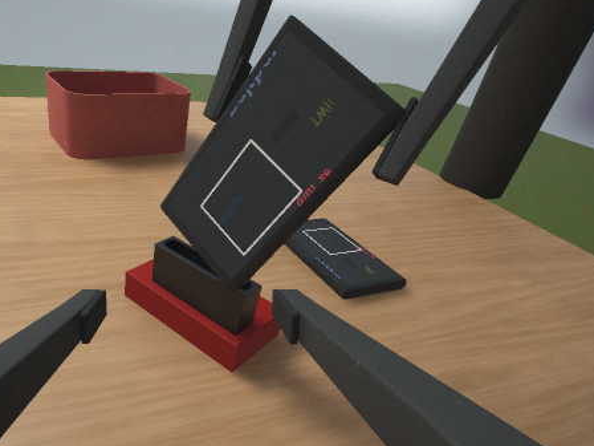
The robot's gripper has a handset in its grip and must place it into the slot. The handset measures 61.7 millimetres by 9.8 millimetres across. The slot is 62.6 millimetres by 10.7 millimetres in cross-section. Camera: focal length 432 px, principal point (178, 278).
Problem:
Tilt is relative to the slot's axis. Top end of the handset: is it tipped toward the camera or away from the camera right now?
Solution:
toward
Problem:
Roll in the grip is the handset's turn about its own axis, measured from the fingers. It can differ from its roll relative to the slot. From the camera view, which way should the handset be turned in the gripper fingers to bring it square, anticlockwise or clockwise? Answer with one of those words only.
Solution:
clockwise
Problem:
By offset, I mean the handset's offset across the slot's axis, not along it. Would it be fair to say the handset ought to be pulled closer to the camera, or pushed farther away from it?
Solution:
pushed
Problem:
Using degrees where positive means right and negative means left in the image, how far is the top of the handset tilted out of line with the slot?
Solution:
26°
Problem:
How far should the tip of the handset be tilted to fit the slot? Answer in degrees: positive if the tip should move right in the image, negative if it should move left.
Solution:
+26°
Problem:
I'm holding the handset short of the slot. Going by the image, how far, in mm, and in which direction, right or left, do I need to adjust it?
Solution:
5.6 mm, right
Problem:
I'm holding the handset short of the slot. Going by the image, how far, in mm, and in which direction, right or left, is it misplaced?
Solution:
5.6 mm, left
